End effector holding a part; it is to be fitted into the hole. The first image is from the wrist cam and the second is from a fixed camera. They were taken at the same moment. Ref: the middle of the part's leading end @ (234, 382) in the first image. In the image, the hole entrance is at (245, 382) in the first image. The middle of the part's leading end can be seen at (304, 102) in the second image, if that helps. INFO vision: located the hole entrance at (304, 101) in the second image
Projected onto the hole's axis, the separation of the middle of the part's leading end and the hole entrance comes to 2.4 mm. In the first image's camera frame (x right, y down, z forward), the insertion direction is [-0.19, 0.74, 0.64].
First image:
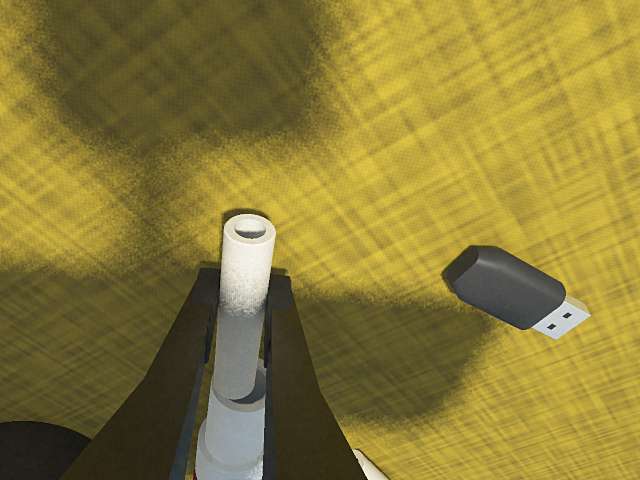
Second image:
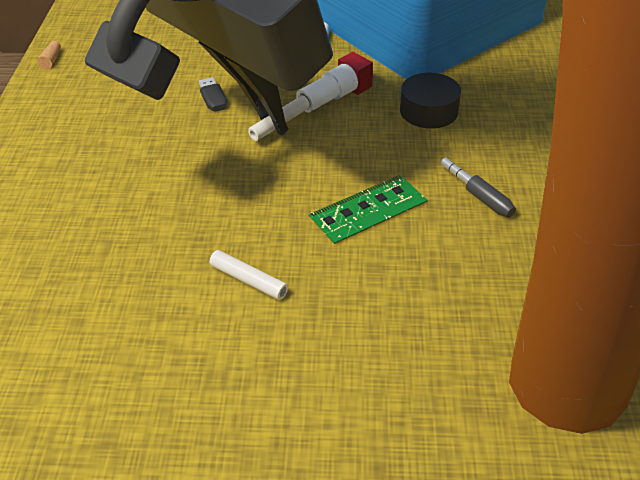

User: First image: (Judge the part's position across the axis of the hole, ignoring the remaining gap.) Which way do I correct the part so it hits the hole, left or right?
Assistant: right

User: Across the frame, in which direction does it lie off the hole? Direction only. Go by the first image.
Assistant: left

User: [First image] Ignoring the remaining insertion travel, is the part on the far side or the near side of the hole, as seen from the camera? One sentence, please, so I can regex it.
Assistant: It is on the near side.

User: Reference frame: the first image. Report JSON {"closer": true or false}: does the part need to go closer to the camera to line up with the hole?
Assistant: {"closer": false}

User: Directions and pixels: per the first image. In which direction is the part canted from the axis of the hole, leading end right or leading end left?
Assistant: right

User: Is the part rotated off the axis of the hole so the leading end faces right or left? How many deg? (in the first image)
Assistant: 2° right

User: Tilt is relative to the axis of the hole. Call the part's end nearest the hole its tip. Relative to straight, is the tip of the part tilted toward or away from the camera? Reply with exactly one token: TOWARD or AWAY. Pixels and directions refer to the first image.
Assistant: TOWARD

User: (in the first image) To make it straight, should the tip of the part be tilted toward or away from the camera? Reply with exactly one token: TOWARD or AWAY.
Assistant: AWAY
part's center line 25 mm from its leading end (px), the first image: (240, 318)
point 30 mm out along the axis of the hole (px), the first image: (258, 310)
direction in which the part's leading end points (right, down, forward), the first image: [-0.16, 0.77, 0.62]
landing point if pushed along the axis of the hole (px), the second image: (307, 100)
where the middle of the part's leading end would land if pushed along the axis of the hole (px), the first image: (233, 387)
